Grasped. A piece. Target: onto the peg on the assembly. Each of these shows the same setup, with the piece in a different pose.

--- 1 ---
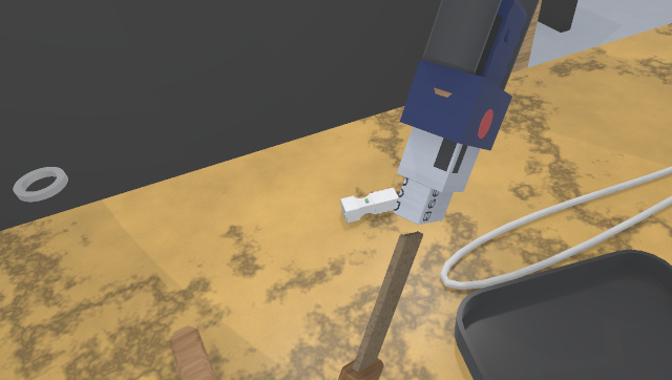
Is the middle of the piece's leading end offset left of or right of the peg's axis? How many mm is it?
0.0 mm
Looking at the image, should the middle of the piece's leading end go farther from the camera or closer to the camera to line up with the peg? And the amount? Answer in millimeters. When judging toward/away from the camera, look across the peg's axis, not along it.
0.0 mm
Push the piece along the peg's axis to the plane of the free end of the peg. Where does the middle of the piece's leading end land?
(412, 233)

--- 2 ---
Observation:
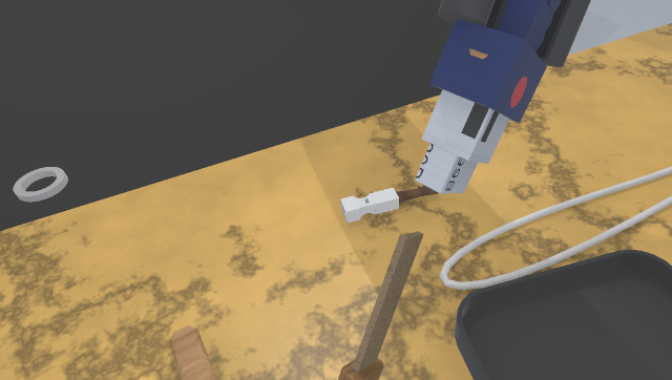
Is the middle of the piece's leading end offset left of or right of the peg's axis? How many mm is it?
3.4 mm right
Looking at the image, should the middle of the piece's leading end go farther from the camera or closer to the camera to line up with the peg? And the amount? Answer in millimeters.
2.2 mm farther
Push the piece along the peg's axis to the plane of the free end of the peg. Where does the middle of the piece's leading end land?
(420, 238)

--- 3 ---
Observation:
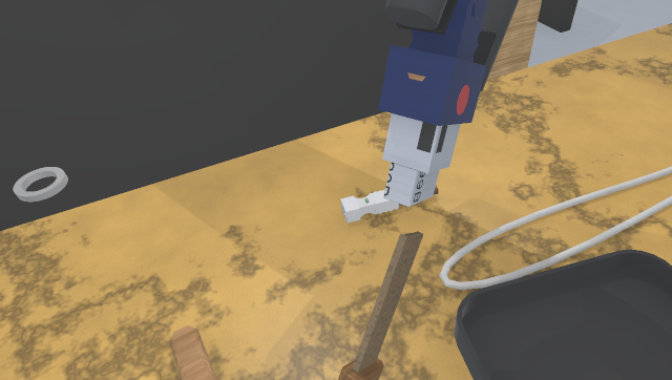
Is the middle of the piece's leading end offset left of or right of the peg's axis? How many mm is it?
5.7 mm left
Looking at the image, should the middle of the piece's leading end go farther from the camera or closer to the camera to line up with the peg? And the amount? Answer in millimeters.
5.6 mm closer
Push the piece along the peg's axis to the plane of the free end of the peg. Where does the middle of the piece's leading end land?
(399, 225)

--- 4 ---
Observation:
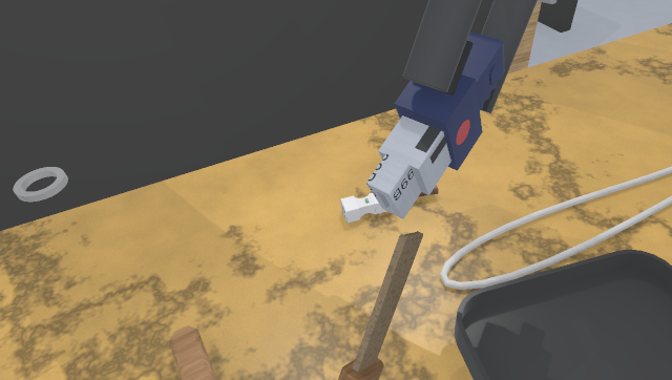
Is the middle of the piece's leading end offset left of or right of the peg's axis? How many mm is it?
13.3 mm left
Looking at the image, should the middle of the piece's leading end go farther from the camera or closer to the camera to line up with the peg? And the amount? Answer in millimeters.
4.7 mm closer
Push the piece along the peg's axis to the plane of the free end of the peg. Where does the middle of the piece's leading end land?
(379, 219)

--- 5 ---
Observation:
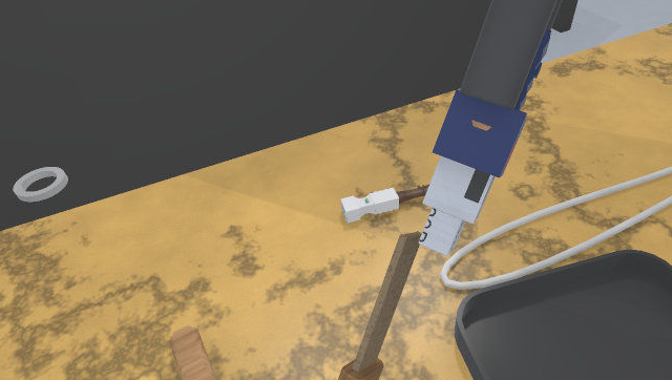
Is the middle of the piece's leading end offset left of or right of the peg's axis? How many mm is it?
9.9 mm right
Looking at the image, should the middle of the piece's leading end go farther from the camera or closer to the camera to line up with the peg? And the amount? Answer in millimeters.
4.1 mm farther
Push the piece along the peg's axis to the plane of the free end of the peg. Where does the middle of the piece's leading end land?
(437, 246)
